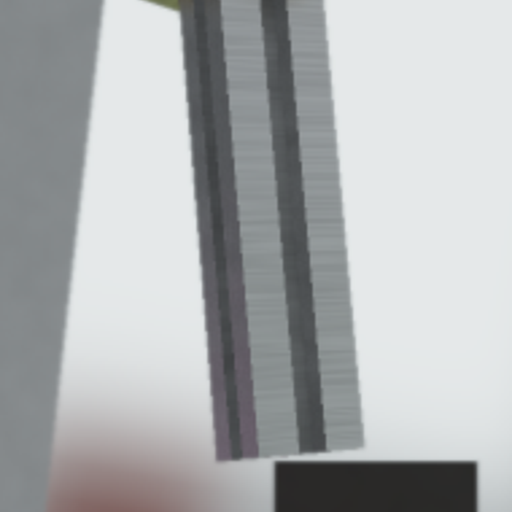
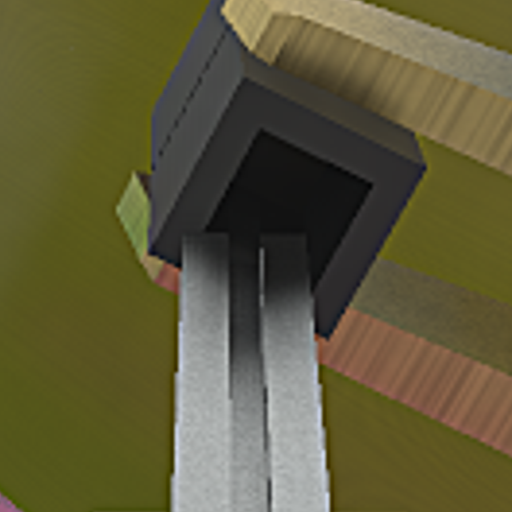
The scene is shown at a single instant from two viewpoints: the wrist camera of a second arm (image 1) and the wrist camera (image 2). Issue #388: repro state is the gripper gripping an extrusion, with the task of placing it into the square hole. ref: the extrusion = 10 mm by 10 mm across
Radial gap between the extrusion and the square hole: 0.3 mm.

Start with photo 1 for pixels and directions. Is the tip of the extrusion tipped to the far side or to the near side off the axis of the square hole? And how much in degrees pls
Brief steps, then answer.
Tip at (289, 455)
30 mm back along its center line: (260, 122)
If it were straight, that would be at (291, 123)
The difference has a component of 1.9 px to the near side
At about 2.78 px/mm, that's 1.9 / 2.78 = 0.7 mm
Its rear end leans asin(0.7 / 30) = 1° that way, so its tip points to the far side
So: far side, 1°
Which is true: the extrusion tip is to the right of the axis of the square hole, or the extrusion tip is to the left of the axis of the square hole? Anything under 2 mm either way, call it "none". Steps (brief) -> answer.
Tip at (289, 455), square hole at (374, 463)
Gap along the axis ≈ 0.7 mm
Pushed straight in, it lands at (289, 463)
Its miss has a component of 84.6 px left
Scale that way ≈ 11.35 px/mm
Offset = 84.6 / 11.35 = 7.5 mm
So: left
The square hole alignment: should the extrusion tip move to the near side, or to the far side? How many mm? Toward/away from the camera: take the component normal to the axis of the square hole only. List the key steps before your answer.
Photo 1: tip at (289, 455), square hole at (374, 463)
Photo 2: tip at (242, 289), square hole at (286, 211)
Let g be the gap along the axis, d the offset away from photo 1's camera, and s the offset to the right in photo 1
s ≈ -7.5 mm
In photo 1 it looks 0.7 mm out along the axis: 1.0 g - 0.02 d = 0.7
In photo 2 it looks -4.6 mm across the axis (right is positive): -0.81 d + 0.58 s = -4.6
Solving: g = 0.7 mm, d = 0.3 mm
So: near side, 0.3 mm
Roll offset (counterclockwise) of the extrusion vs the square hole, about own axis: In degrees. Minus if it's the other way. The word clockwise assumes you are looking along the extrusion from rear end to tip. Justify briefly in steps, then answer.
Across its tip, its midline runs from (237, 460) to (340, 451)
Matched to the square hole, that would run from (233, 460) to (346, 450)
So it's rolled about 26° counterclockwise
So: 26
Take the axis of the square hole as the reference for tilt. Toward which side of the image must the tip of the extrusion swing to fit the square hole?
Left
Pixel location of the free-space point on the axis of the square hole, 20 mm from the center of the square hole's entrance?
(373, 239)
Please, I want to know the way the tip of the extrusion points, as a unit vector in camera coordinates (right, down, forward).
[0.09, 0.99, -0.09]
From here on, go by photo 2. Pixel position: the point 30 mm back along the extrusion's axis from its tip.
(246, 478)
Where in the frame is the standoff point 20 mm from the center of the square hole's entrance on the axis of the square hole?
(300, 298)
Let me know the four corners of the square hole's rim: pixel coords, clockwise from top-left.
(259, 127), (374, 184), (313, 292), (199, 237)
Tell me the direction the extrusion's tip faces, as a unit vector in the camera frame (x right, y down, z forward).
[0.00, -0.40, 0.92]
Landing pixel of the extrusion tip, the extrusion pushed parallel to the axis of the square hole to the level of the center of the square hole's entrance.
(242, 286)
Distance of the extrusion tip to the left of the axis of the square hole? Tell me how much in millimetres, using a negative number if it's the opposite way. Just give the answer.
4.4
